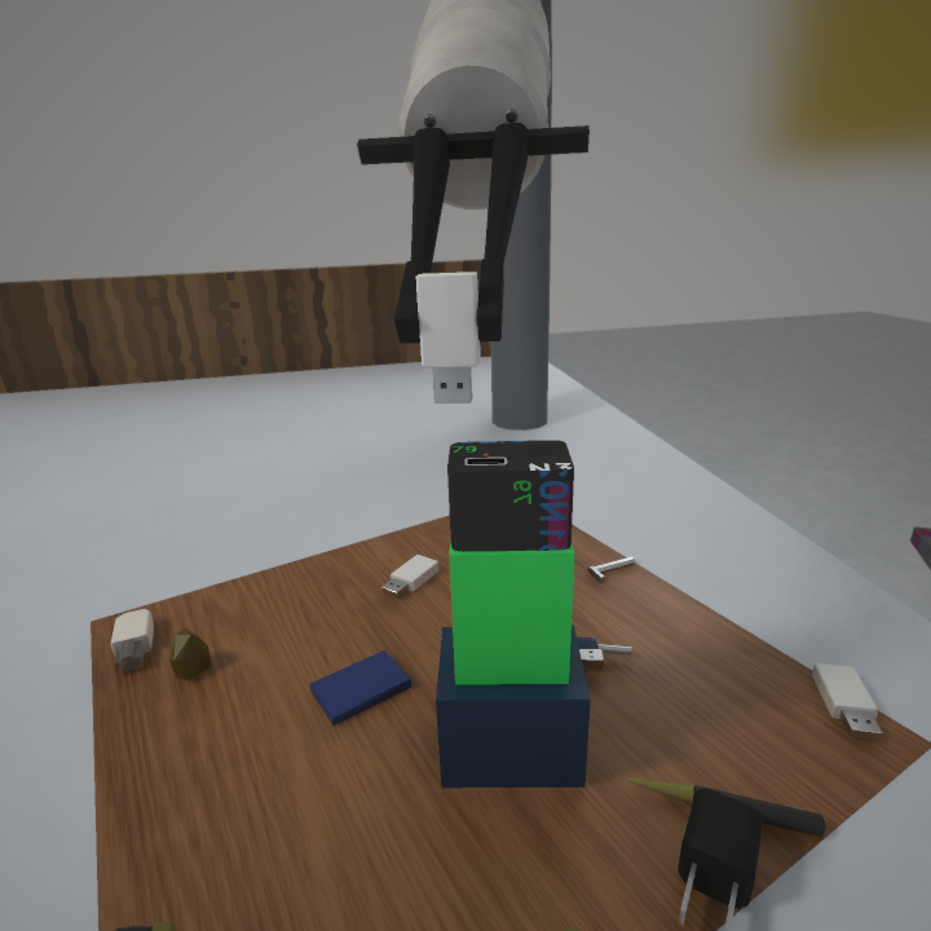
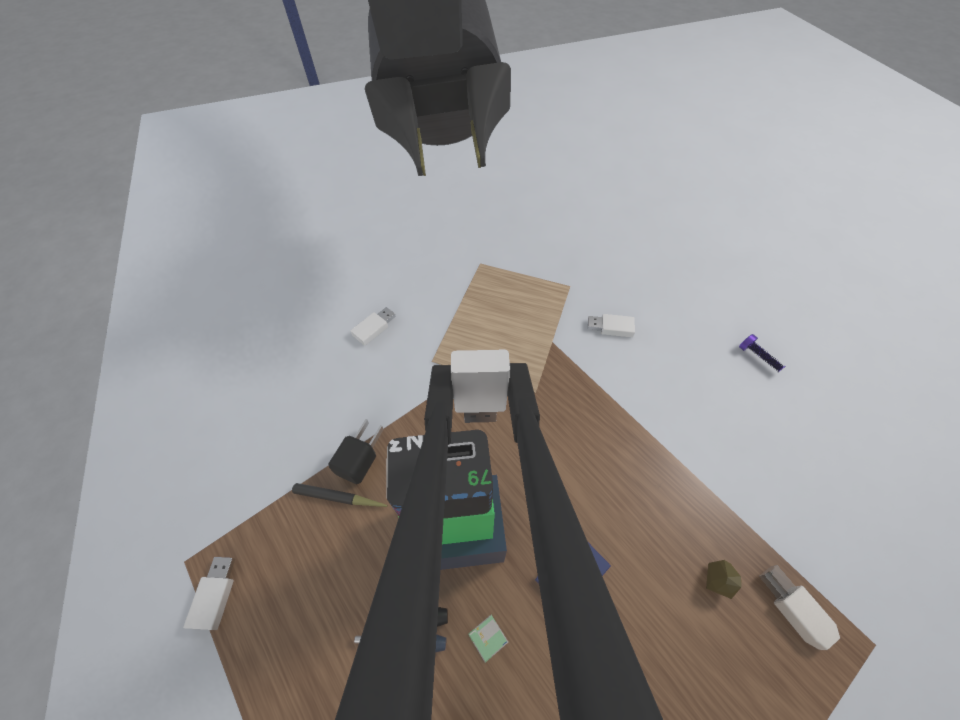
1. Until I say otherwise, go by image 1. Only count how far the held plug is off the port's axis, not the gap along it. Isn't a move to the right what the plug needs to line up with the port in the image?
Yes

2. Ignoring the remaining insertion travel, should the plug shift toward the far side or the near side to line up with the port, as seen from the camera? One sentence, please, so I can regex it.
It should shift toward the far side.

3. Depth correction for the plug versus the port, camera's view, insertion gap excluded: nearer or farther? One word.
farther
